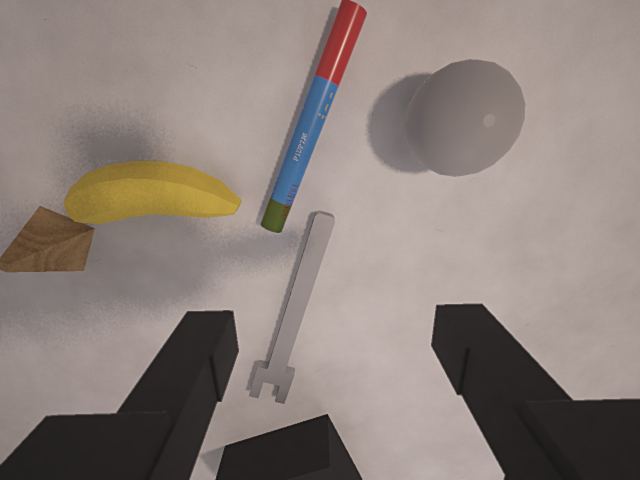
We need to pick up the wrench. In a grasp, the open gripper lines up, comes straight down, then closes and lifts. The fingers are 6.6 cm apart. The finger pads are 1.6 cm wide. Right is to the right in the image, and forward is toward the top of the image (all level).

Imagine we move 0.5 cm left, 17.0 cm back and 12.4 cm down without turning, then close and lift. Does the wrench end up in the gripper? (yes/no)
no

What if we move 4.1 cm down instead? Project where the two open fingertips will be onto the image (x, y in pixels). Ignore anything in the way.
[258, 275] and [401, 271]

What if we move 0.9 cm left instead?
[209, 331] and [406, 325]

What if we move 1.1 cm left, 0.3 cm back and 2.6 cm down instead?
[225, 297] and [382, 293]

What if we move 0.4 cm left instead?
[224, 330] and [420, 325]

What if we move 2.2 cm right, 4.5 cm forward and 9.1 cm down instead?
[306, 163] and [423, 160]

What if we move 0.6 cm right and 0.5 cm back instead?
[256, 342] and [449, 336]

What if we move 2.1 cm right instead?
[299, 330] and [495, 324]

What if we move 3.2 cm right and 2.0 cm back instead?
[332, 377] and [515, 372]
